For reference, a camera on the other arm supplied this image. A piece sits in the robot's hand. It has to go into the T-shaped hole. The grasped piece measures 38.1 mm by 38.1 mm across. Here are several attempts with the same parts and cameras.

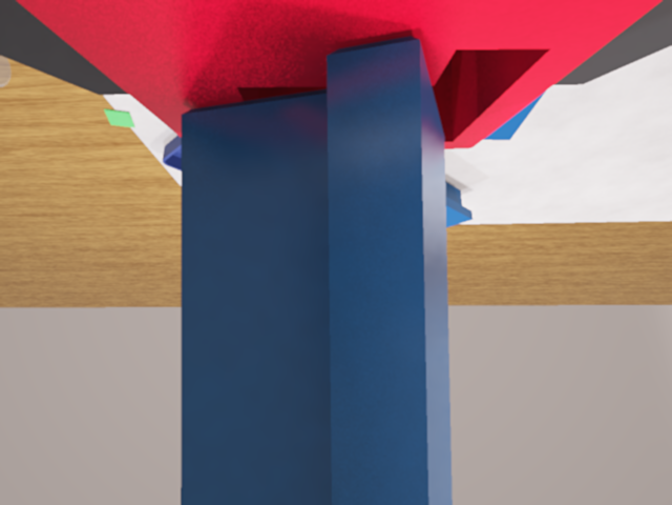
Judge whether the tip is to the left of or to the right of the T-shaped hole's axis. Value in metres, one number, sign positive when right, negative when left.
-0.0087

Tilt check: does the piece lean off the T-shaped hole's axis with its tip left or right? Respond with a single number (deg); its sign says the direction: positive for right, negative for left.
0

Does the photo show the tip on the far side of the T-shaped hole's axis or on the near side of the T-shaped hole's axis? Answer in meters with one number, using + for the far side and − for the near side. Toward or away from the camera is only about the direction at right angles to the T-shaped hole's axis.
-0.0005

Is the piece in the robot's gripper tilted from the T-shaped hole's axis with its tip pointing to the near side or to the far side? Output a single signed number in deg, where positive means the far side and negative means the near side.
0

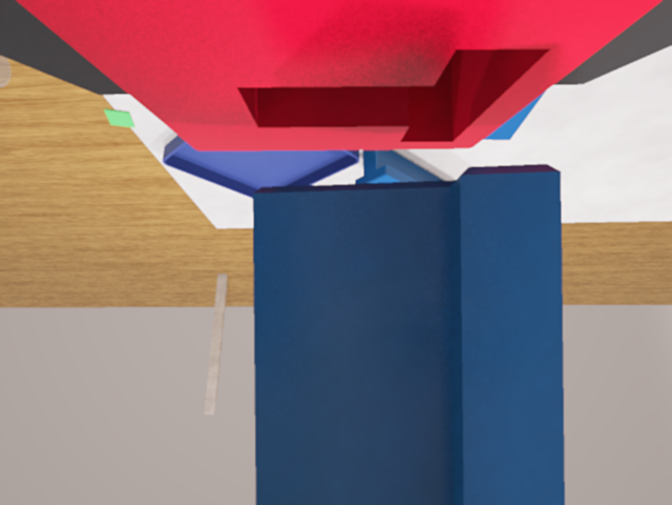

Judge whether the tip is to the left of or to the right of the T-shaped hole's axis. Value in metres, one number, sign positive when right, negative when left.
+0.0027

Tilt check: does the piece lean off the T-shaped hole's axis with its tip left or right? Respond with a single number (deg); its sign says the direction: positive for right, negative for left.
0

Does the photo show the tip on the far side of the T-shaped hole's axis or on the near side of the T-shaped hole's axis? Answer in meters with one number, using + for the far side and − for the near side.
-0.0010

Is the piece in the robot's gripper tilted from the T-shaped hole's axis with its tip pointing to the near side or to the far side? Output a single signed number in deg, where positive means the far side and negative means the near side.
-2

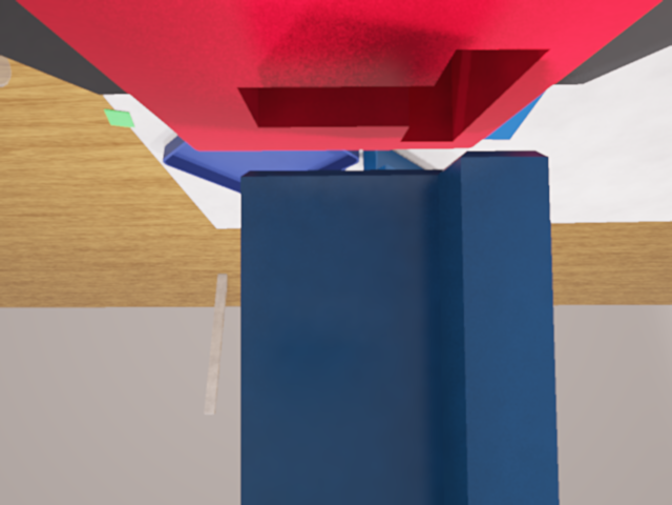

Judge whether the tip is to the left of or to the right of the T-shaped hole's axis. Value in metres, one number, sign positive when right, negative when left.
0.0000

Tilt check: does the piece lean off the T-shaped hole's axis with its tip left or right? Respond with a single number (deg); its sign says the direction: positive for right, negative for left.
0

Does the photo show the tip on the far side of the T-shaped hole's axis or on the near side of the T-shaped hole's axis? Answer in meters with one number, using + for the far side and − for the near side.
0.0000

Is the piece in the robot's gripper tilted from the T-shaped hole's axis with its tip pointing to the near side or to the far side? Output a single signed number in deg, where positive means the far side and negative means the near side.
0

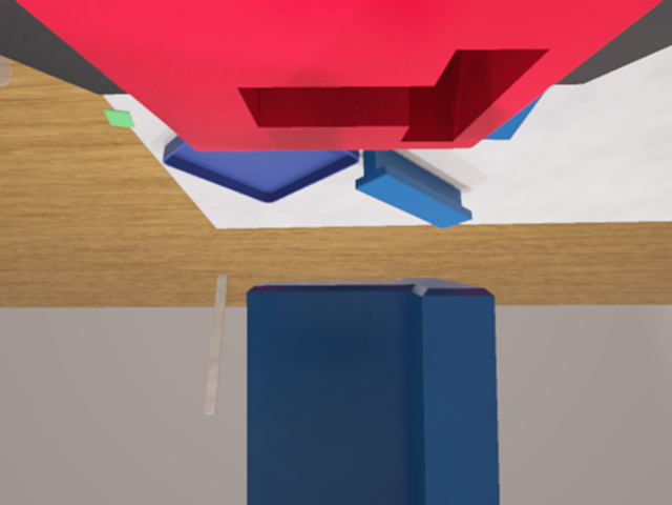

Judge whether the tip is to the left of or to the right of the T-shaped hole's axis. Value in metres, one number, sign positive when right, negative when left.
-0.0024

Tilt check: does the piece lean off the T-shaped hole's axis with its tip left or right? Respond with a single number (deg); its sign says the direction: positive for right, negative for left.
0

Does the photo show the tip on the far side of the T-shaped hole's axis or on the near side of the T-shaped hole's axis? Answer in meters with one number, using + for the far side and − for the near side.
+0.0123

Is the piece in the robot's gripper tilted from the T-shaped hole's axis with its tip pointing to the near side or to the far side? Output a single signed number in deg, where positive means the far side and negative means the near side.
0

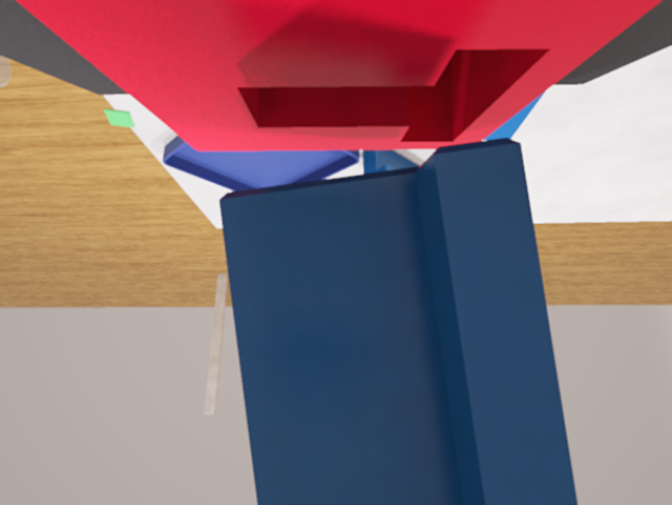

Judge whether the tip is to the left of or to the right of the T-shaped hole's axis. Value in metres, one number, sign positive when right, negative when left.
-0.0033

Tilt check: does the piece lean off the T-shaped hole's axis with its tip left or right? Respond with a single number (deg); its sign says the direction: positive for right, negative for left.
-7

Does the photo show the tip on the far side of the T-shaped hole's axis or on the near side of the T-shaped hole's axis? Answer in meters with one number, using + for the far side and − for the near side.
-0.0004

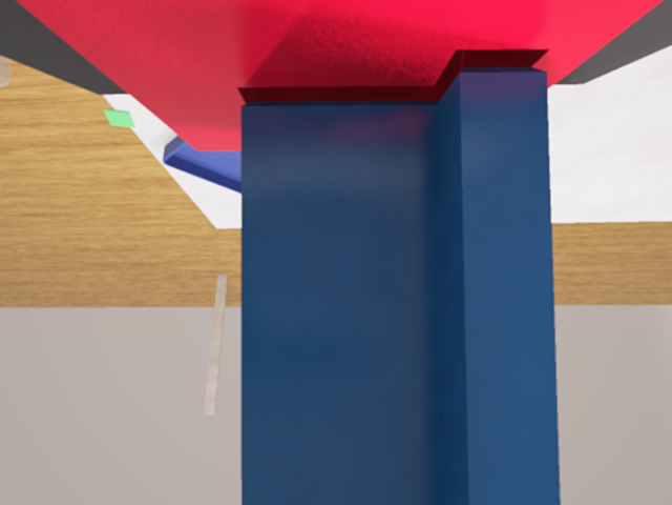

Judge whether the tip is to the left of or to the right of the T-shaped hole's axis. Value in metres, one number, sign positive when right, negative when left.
+0.0001

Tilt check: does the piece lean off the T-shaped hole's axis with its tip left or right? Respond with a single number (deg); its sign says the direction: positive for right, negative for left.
0

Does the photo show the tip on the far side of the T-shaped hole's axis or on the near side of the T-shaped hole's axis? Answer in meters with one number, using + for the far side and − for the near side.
0.0000

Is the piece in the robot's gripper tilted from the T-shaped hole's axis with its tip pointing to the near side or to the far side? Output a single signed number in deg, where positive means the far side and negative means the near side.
0

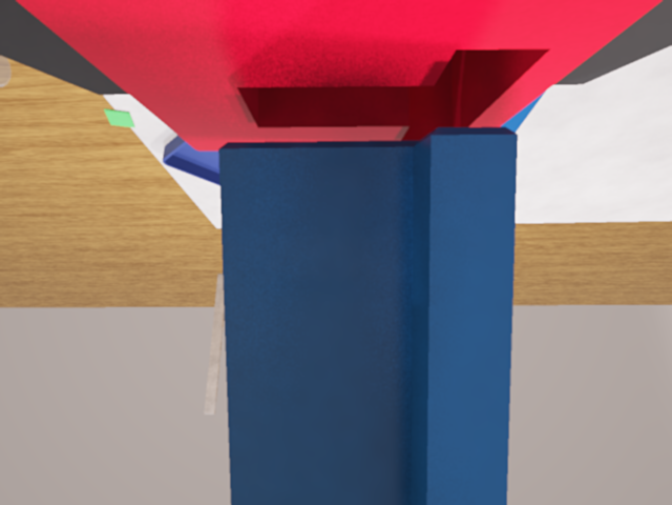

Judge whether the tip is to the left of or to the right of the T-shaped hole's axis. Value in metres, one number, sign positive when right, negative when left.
-0.0032

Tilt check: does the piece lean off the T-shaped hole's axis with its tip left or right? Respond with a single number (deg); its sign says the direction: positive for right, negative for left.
0

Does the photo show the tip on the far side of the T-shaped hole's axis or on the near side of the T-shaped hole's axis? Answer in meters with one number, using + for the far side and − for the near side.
+0.0002

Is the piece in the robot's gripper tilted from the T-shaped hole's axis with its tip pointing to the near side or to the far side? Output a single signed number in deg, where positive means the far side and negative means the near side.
-8

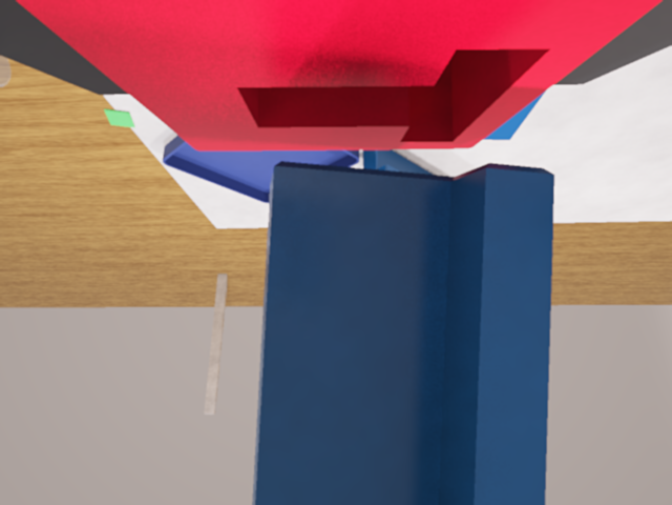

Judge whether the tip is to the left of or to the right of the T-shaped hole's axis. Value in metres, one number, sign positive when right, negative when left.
+0.0021

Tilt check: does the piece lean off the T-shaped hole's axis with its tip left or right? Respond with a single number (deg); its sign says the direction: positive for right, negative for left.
+3

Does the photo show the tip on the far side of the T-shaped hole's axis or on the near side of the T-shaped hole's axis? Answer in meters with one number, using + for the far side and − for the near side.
+0.0059
